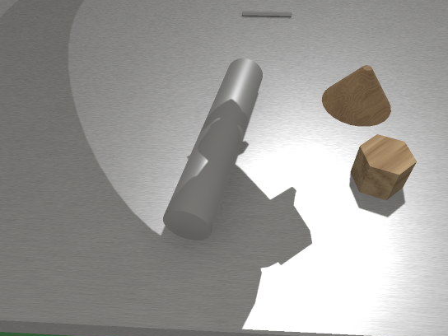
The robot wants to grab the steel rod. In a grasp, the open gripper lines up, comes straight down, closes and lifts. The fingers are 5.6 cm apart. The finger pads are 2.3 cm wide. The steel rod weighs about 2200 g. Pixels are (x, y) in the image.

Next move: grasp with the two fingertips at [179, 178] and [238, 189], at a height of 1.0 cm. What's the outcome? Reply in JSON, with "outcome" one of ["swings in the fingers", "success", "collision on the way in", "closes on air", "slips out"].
{"outcome": "swings in the fingers"}
